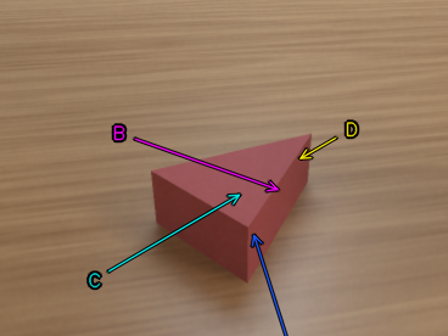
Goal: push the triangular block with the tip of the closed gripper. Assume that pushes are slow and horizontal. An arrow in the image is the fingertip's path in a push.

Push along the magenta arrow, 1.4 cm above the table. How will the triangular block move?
It slides, and turns clockwise by about 30° (seen from above).
